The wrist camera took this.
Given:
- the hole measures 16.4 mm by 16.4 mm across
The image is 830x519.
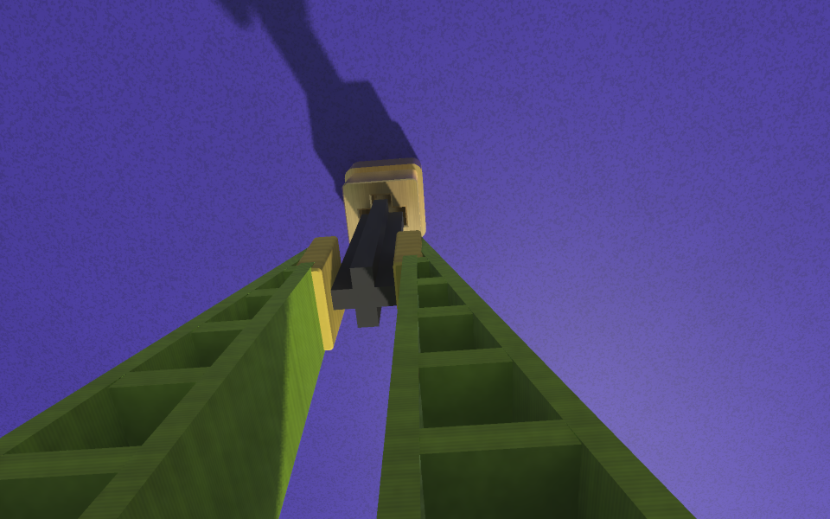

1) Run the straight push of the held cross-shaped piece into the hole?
Yes. It's lined up and straight, so slide it straight in.
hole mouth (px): (382, 218)
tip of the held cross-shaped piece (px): (382, 219)
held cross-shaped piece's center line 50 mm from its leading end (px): (370, 273)
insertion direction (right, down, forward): [0.00, -0.34, 0.94]
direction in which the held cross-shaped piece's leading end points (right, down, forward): [-0.01, -0.35, 0.94]
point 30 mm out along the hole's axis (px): (376, 244)
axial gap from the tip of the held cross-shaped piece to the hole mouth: 2 mm
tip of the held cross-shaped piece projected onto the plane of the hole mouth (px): (383, 218)
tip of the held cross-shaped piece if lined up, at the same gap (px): (382, 219)
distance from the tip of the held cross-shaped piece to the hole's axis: 0 mm
